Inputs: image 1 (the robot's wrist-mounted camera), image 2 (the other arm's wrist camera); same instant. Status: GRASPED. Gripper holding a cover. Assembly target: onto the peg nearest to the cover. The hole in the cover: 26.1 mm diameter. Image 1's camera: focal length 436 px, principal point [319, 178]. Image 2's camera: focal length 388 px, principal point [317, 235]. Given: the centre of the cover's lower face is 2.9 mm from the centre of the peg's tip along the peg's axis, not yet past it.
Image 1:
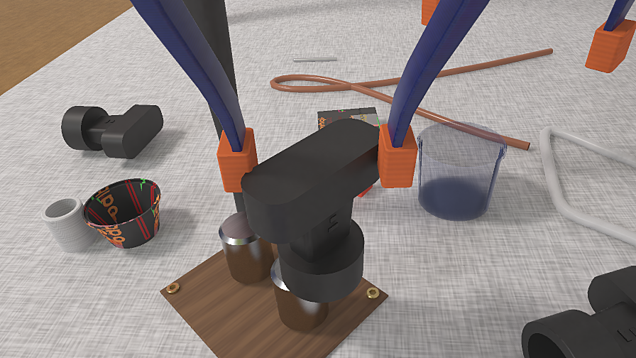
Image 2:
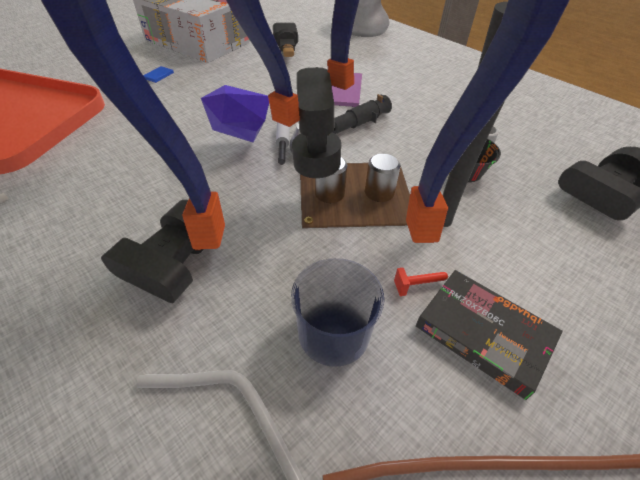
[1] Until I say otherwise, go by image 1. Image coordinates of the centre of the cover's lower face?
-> [322, 268]

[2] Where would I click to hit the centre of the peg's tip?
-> [297, 266]

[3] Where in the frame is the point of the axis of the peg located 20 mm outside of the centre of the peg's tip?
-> [292, 233]

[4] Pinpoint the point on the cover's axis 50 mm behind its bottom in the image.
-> [317, 176]

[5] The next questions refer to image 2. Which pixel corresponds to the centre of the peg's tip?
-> [331, 162]

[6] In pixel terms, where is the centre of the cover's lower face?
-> [317, 163]

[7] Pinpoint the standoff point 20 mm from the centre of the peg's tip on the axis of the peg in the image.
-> [332, 139]

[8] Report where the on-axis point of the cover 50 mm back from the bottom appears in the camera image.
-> [314, 100]

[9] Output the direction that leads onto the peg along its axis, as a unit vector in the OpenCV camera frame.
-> [-0.02, 0.68, 0.74]

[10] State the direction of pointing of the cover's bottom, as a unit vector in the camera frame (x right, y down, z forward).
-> [0.03, 0.67, 0.74]

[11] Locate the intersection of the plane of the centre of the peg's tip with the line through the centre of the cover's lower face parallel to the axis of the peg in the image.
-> [317, 166]

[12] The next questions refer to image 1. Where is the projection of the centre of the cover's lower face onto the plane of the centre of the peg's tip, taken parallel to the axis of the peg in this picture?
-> [322, 272]

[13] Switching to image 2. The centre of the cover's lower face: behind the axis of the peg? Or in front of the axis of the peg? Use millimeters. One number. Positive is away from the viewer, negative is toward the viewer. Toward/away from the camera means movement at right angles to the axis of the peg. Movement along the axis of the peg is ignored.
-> -5.6

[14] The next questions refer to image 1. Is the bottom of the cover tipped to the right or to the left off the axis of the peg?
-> Left

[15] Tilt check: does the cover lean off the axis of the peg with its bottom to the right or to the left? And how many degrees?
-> Left, 2°

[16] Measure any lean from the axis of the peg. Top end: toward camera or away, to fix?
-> away

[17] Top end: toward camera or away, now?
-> toward
